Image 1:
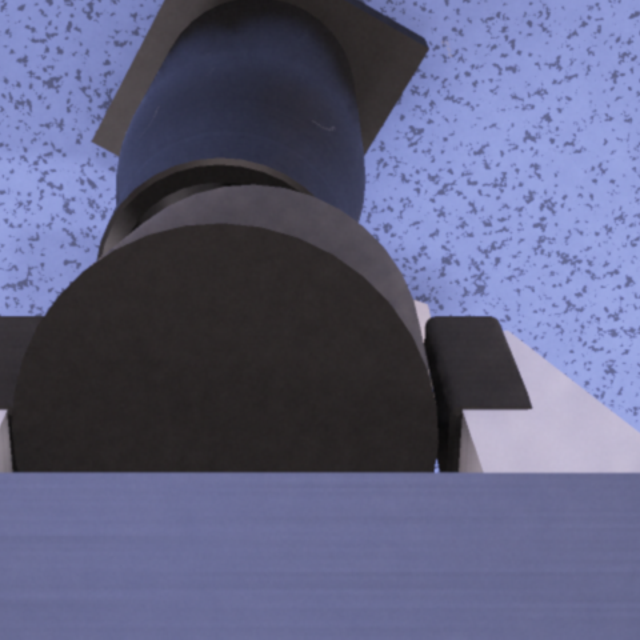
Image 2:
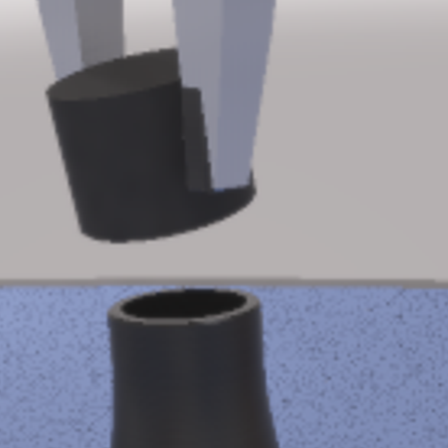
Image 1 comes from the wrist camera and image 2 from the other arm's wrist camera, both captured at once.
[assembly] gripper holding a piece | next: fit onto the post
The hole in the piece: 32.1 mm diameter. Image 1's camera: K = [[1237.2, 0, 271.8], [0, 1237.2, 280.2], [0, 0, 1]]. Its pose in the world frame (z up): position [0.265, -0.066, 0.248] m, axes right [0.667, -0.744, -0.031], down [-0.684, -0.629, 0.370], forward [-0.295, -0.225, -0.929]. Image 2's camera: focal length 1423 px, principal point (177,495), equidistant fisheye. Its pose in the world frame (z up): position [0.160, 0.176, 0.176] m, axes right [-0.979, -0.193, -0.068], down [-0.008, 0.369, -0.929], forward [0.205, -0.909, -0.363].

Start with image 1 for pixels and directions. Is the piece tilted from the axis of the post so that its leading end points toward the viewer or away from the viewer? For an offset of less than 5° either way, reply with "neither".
away
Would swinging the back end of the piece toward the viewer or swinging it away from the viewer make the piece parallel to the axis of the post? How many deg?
away, 11°
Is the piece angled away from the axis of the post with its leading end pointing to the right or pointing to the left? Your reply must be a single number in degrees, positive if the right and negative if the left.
4
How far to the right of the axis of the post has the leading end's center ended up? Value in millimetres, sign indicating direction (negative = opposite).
4.5
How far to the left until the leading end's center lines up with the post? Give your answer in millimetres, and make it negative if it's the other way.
4.5
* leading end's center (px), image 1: (252,352)
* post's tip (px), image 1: (222,283)
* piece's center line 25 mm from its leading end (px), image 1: (227,421)
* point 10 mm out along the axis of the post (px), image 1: (216,316)
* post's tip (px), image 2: (184,304)
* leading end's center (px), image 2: (167,209)
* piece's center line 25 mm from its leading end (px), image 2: (140,90)
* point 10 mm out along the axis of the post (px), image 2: (180,255)
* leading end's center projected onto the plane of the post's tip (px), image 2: (174,299)
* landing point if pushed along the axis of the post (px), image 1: (259,286)
